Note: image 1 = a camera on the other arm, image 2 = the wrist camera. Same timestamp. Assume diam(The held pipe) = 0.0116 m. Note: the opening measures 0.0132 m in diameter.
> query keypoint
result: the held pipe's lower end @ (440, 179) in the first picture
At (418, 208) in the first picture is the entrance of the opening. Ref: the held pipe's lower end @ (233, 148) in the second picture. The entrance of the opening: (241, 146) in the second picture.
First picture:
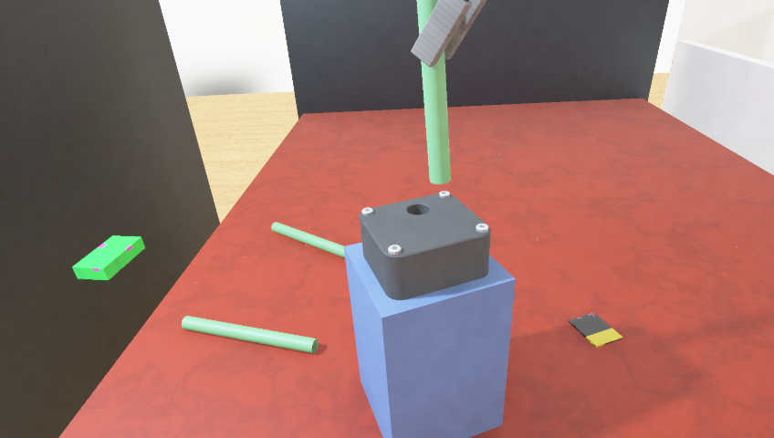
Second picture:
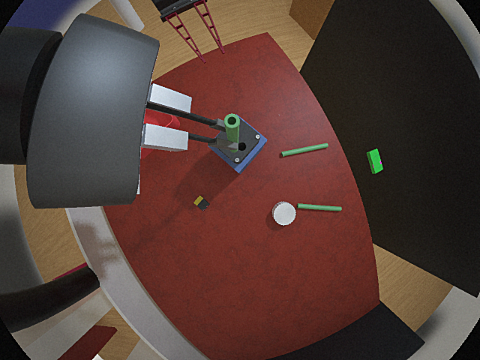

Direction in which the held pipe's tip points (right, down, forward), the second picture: [-0.02, 0.01, 1.00]
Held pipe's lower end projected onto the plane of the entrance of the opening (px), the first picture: (440, 207)
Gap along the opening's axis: 17.3 mm
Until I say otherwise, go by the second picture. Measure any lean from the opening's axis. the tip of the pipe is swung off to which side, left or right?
left
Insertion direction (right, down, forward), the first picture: [0.06, 0.87, 0.48]
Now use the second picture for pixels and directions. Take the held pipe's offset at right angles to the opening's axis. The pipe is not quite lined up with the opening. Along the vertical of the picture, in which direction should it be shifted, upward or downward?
Upward
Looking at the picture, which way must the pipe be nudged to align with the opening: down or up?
Up
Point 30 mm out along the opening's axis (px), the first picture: (416, 159)
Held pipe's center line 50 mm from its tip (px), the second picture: (233, 141)
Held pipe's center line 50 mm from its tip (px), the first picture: (434, 88)
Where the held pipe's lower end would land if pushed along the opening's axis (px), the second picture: (234, 150)
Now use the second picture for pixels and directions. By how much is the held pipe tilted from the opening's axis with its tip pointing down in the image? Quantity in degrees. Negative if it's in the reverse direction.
0
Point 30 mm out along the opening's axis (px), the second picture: (241, 142)
